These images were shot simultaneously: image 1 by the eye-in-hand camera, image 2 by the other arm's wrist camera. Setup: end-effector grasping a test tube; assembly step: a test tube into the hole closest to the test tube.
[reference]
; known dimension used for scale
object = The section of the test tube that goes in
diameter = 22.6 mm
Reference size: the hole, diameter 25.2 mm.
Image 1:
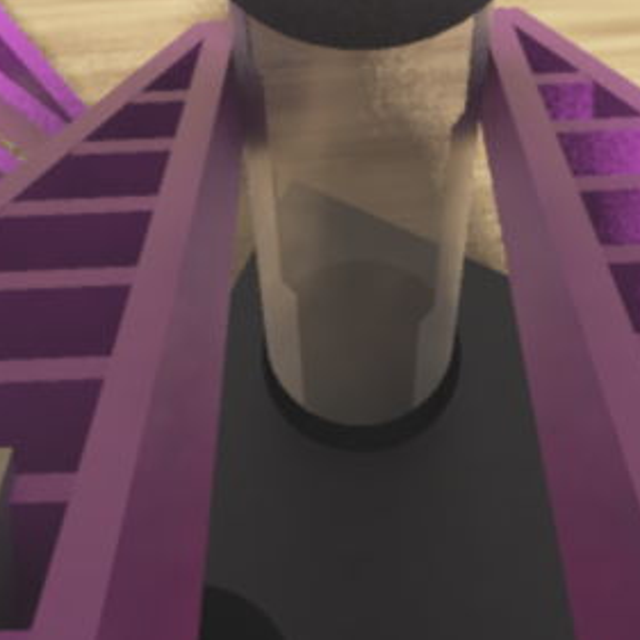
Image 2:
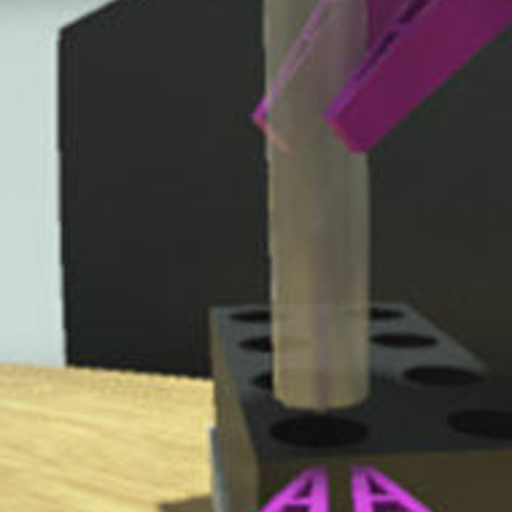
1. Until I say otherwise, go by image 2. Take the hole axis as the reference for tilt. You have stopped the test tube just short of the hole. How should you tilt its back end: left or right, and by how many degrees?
Right, 2°
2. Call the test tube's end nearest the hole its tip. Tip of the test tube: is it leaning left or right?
Right.
